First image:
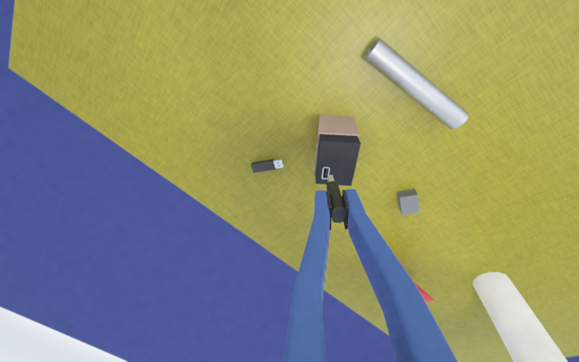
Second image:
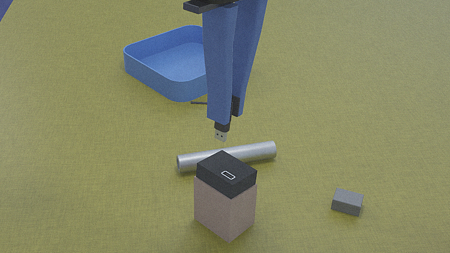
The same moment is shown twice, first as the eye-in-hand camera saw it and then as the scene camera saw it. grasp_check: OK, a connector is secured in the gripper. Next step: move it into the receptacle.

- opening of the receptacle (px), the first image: (325, 173)
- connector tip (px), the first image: (330, 180)
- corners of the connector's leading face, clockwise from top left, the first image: (327, 175), (332, 174), (332, 185), (327, 186)
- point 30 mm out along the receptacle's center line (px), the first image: (328, 189)
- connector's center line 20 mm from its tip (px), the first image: (333, 193)
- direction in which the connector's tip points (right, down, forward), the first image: [0.01, -0.56, 0.83]
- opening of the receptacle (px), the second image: (228, 175)
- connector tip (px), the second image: (220, 139)
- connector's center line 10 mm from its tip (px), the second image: (221, 130)
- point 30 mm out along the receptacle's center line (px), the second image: (231, 150)
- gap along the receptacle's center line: 36.3 mm
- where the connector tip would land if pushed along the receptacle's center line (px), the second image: (217, 168)
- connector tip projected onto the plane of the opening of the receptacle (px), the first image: (326, 160)
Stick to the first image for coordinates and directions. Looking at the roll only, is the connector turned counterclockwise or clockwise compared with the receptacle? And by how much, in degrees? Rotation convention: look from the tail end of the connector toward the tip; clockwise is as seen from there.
7° counterclockwise
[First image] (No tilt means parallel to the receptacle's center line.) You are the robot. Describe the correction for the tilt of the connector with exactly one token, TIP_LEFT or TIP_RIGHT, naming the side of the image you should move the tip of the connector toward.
TIP_RIGHT
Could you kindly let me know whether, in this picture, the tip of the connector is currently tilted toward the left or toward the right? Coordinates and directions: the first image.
The tip is tilted toward the left.
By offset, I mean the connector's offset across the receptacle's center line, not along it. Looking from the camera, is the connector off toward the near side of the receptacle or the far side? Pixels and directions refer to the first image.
Near side
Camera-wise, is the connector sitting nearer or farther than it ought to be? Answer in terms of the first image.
nearer
